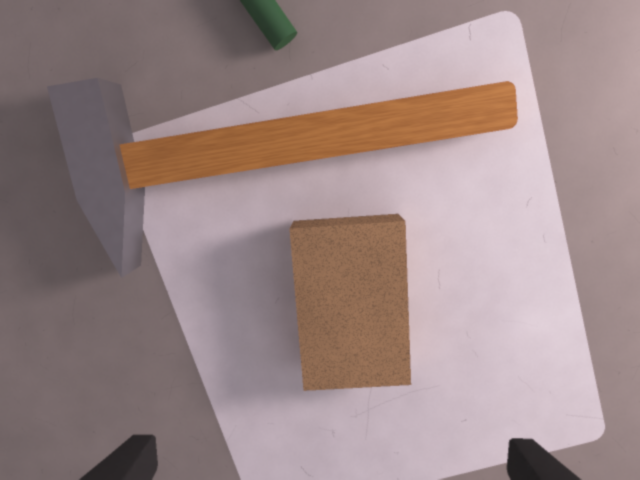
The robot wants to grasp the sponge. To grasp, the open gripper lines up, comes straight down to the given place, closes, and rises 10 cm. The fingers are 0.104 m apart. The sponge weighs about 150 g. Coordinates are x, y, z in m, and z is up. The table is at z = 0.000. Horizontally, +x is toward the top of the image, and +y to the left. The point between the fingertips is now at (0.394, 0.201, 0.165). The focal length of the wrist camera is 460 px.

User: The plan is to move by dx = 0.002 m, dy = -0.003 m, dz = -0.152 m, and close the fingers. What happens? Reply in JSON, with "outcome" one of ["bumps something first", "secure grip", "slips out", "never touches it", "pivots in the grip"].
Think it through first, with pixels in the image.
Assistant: Open fingertips: (252, 288) and (420, 289)
Their height above the table: 0.013 m
Way in: clear.
The fingers overlap it by 0.015 m from their tips.
Width at the pads: 0.066 m
Once gripped, the pads press on it head-on.
Weight: about 150 g
Center of mass: (351, 301), 0.008 m horizontally from the middle of where it's gripped
The pads can hold that.
Answer: {"outcome": "secure grip"}
